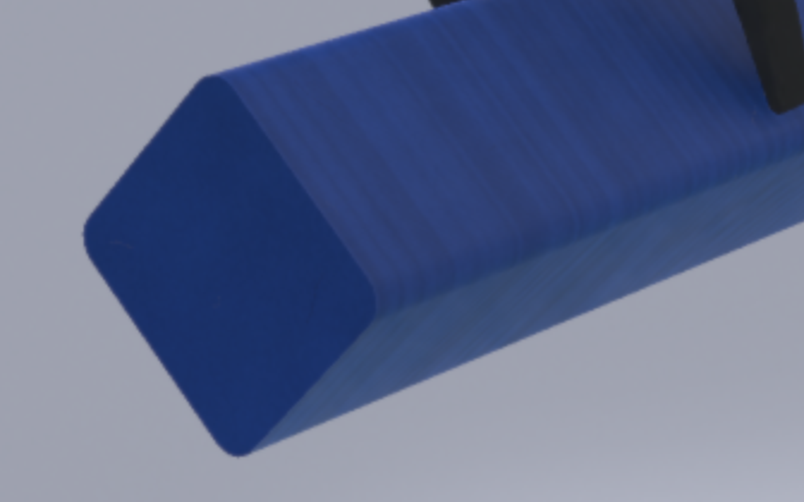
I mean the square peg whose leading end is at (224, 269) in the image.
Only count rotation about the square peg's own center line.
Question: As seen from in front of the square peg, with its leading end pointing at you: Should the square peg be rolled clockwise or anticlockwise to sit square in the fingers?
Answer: Clockwise

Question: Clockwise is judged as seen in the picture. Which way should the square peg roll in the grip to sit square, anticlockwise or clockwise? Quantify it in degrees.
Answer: Clockwise, 22 degrees

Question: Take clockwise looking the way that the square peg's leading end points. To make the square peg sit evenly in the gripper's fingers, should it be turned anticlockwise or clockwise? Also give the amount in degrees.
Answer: Anticlockwise, 22 degrees
